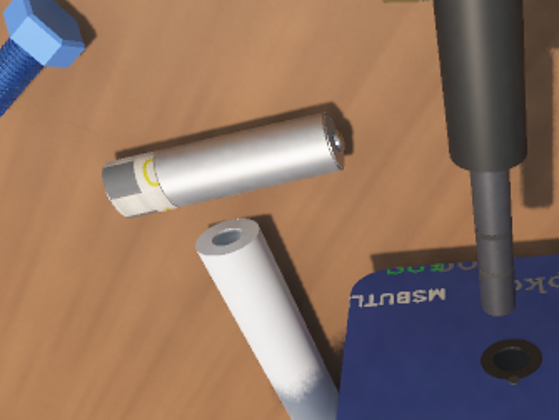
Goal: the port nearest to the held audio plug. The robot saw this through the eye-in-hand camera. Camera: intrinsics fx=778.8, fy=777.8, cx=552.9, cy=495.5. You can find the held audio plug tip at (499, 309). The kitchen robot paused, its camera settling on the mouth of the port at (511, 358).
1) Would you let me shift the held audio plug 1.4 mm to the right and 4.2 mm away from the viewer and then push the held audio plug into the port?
No. That move goes the wrong way. Move the held audio plug 1.4 mm to the right and 4.2 mm toward the viewer. Then push it straight in.
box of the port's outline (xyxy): [493, 347, 529, 371]
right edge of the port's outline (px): (529, 357)
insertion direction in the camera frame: [0.03, 0.64, 0.77]
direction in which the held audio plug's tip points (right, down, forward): [0.00, 0.63, 0.78]
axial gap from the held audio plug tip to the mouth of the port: 8.6 mm
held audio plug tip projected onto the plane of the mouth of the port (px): (502, 345)
